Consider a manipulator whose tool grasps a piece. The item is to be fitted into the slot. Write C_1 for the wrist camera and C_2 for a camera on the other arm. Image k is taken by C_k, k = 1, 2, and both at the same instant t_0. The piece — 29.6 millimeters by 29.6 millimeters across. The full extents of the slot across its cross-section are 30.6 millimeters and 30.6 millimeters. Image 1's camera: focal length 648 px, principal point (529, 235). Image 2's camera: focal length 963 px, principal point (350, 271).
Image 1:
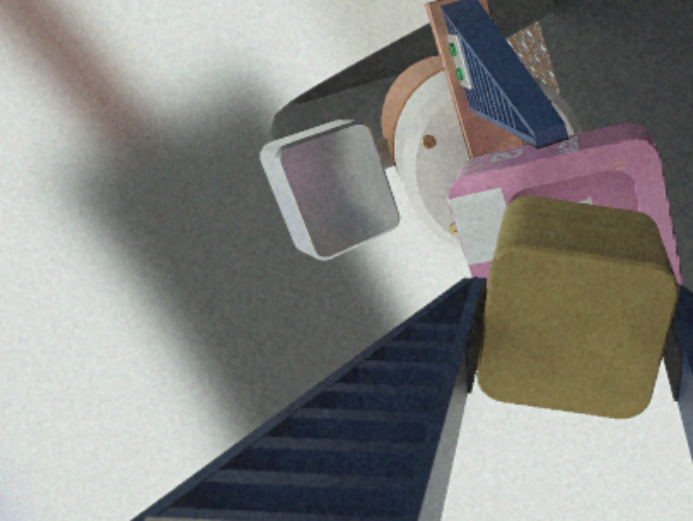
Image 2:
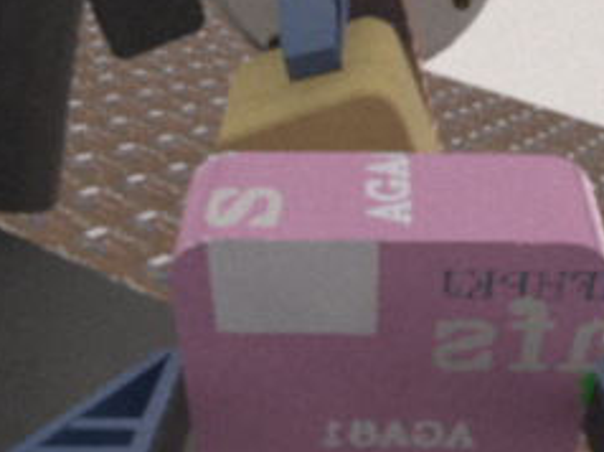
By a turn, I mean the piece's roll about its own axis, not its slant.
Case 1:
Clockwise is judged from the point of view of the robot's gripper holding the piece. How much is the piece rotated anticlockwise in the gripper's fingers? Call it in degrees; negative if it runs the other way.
-7
